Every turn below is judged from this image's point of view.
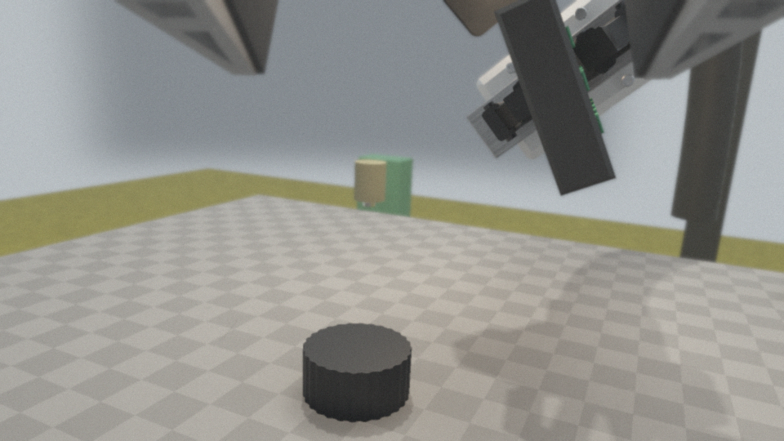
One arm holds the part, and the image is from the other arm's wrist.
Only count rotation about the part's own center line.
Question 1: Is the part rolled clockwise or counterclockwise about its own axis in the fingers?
Clockwise
